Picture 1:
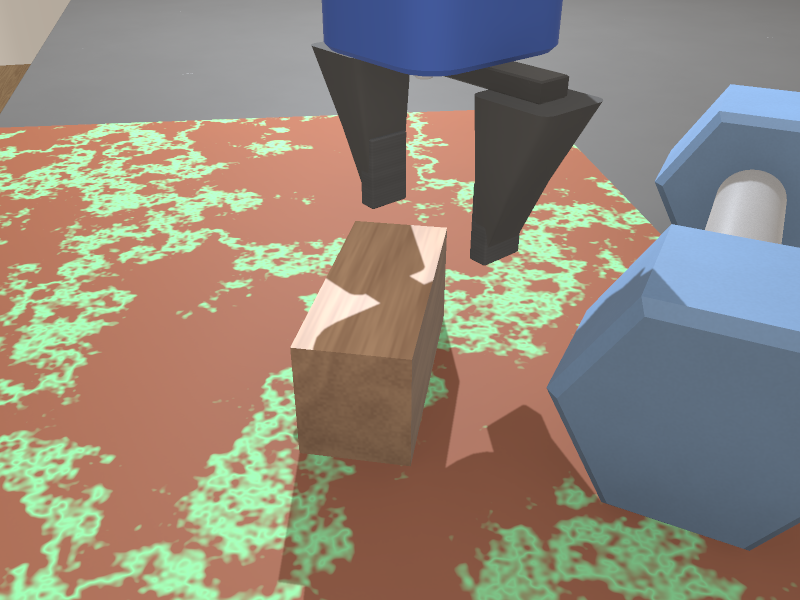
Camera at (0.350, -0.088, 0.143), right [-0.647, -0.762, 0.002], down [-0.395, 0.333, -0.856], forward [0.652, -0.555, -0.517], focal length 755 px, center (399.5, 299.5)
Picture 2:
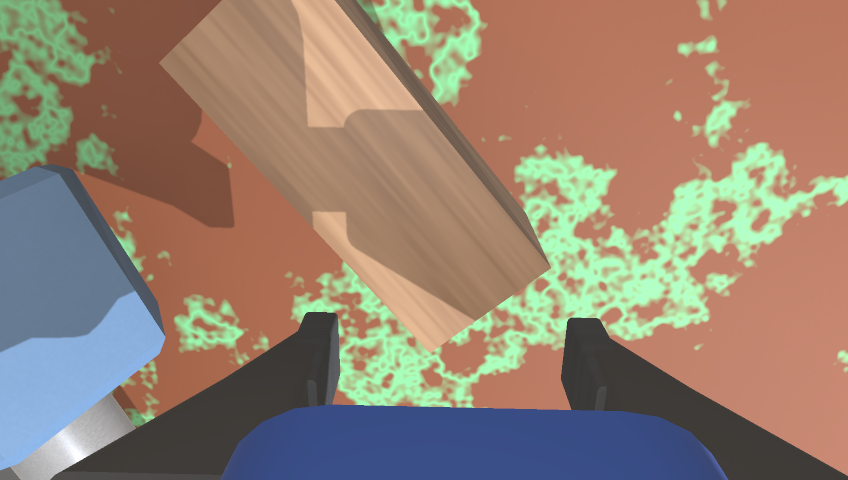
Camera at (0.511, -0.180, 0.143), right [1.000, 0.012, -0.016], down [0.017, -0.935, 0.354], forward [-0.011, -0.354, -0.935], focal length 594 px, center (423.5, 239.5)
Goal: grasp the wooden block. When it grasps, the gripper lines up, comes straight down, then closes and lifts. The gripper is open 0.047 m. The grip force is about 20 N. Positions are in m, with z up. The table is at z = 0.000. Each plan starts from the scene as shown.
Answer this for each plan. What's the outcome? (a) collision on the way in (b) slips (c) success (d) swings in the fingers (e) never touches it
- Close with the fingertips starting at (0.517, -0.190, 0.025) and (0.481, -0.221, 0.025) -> c
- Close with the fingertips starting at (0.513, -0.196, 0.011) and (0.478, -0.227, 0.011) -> c
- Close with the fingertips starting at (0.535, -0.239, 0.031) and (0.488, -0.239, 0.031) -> b
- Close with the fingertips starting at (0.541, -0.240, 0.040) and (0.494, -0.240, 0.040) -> e
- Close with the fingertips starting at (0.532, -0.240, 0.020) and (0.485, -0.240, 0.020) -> b
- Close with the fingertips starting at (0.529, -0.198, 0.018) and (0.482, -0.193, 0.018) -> a
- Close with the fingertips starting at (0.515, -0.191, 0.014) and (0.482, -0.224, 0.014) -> c
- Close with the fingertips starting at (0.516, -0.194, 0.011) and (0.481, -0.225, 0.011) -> c
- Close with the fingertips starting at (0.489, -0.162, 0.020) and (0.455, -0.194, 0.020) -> c
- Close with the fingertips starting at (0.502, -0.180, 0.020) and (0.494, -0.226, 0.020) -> a
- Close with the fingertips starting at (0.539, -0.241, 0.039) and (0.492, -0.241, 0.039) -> e
